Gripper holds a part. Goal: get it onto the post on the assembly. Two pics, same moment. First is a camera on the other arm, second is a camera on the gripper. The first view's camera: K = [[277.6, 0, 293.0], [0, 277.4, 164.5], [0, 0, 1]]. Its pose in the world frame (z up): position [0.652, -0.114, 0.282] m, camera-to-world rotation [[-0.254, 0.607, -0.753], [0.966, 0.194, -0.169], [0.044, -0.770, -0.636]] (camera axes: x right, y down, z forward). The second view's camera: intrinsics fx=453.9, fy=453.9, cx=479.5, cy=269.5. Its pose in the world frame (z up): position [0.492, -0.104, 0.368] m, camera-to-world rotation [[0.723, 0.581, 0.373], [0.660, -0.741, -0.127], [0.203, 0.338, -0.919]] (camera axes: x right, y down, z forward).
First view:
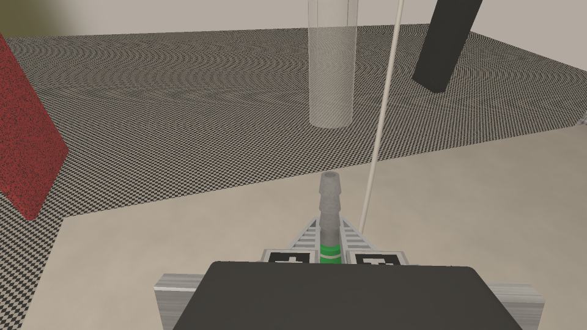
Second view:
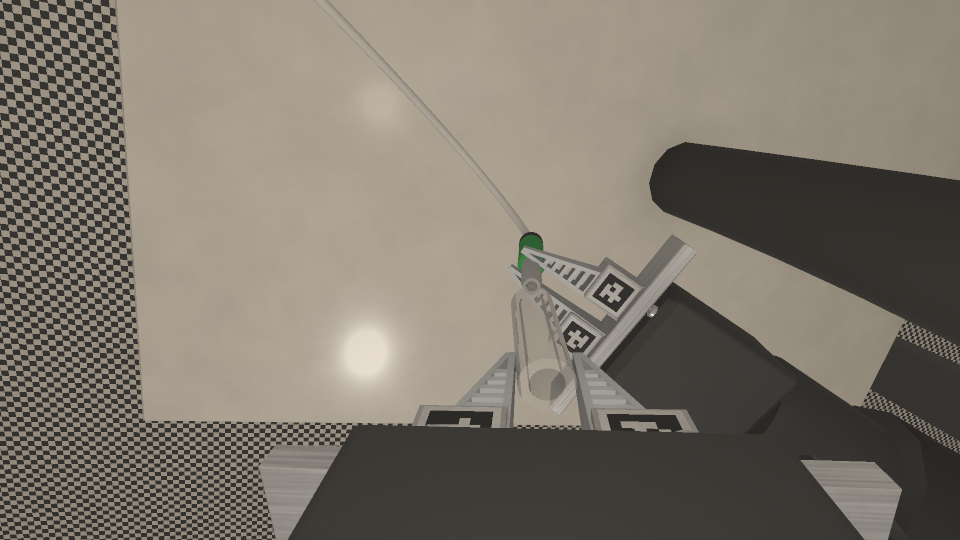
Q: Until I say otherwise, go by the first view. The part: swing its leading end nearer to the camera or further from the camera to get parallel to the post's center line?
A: Nearer
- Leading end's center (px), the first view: [330, 121]
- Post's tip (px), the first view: [330, 174]
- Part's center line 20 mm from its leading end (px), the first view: [331, 59]
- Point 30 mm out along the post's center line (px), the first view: [330, 90]
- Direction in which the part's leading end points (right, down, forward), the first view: [0.04, 0.89, 0.45]
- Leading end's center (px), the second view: [531, 304]
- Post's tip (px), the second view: [531, 286]
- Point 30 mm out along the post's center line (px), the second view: [532, 316]
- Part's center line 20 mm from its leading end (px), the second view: [536, 331]
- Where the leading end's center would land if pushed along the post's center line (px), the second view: [531, 286]
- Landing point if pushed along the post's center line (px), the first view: [330, 174]
